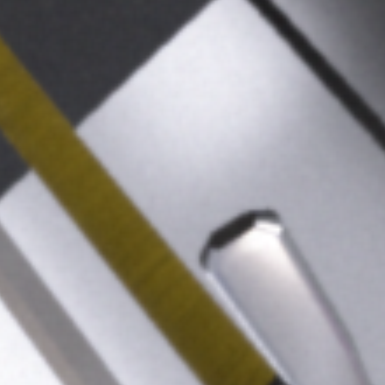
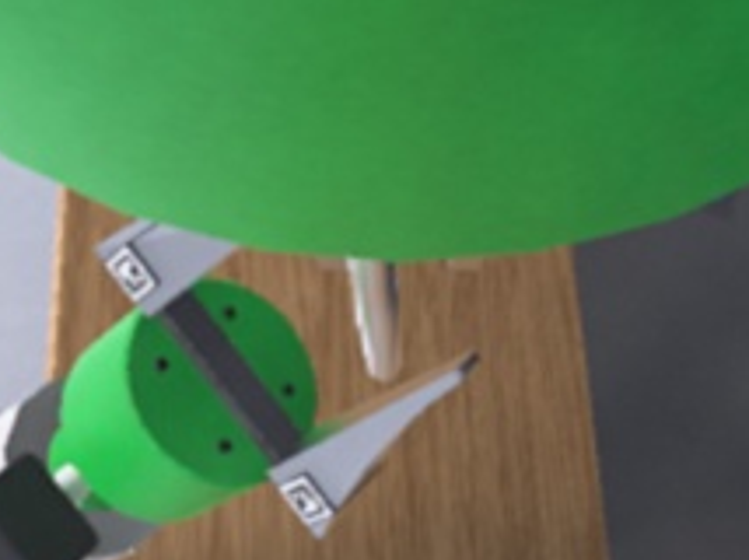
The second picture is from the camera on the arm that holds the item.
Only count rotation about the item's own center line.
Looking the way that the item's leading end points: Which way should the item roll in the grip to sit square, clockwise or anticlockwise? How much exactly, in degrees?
15° clockwise
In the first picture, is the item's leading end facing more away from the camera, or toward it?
Toward
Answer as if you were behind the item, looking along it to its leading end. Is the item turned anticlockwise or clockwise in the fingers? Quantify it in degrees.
15° anticlockwise
